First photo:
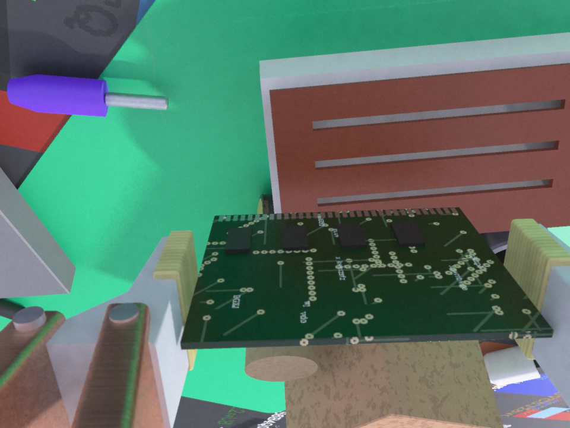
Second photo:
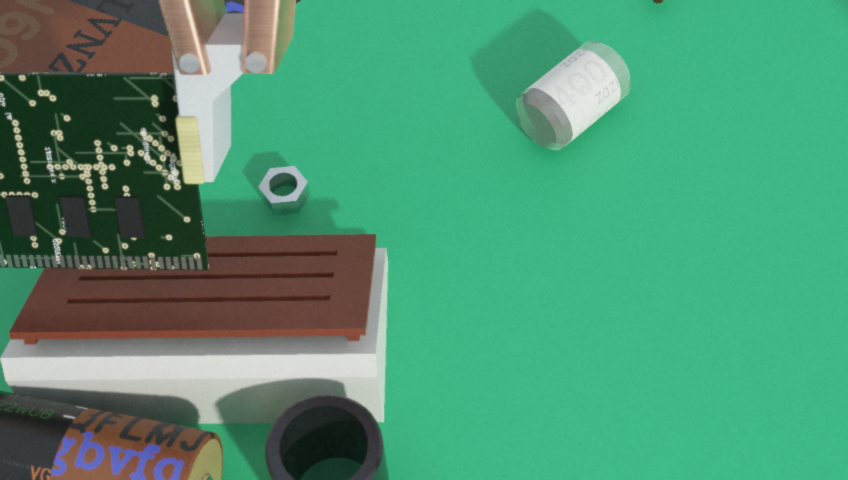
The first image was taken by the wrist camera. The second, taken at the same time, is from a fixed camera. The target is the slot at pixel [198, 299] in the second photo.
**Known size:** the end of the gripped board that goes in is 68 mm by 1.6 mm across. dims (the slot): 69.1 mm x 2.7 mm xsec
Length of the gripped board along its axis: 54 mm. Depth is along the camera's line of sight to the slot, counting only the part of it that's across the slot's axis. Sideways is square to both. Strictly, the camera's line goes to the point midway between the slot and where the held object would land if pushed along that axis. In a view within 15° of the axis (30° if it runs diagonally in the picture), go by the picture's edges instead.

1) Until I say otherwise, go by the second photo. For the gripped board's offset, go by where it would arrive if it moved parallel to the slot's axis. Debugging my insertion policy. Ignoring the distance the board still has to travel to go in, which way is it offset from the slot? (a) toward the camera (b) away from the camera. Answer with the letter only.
b
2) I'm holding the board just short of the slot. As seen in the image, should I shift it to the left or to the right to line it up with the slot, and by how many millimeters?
To the right, 28 mm
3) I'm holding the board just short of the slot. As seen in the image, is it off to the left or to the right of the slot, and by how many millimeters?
To the left, 28 mm
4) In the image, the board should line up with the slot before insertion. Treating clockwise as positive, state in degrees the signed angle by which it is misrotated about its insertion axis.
+3.0°
